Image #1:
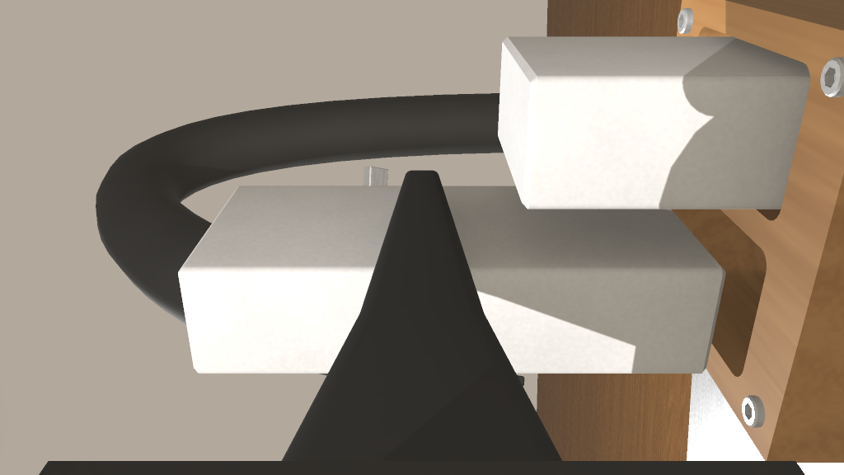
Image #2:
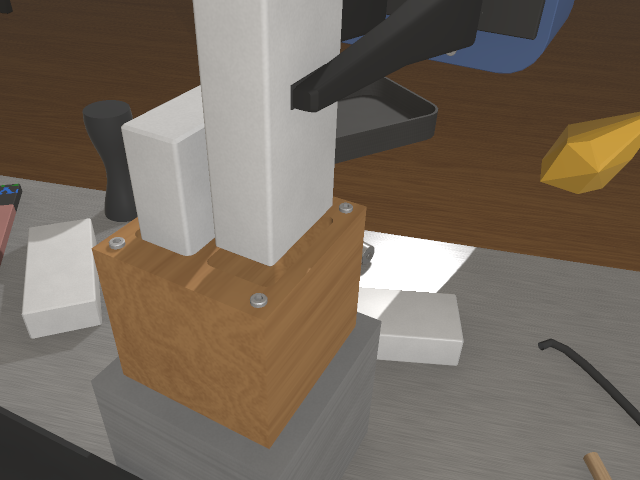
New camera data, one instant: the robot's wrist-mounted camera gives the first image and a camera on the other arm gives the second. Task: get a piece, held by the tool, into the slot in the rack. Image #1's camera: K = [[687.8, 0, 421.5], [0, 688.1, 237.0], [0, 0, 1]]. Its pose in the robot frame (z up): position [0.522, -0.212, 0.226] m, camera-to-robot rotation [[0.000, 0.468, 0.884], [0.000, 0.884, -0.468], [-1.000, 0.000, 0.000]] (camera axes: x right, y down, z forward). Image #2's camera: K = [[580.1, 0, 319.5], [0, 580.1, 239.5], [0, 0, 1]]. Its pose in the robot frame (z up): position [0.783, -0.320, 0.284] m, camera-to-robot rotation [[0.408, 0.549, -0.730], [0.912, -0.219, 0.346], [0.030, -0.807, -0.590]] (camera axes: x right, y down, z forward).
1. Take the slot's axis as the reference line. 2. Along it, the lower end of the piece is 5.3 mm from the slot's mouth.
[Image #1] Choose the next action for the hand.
It's lined up and straight, so push it straight in.
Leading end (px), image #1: (677, 270)
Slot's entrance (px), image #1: (704, 263)
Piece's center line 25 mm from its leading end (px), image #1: (545, 270)
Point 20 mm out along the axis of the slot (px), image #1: (599, 263)
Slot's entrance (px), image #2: (273, 239)
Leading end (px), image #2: (277, 225)
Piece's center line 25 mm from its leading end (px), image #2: (276, 156)
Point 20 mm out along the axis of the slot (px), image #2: (272, 186)
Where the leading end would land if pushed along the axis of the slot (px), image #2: (277, 239)
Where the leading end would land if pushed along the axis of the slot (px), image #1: (705, 270)
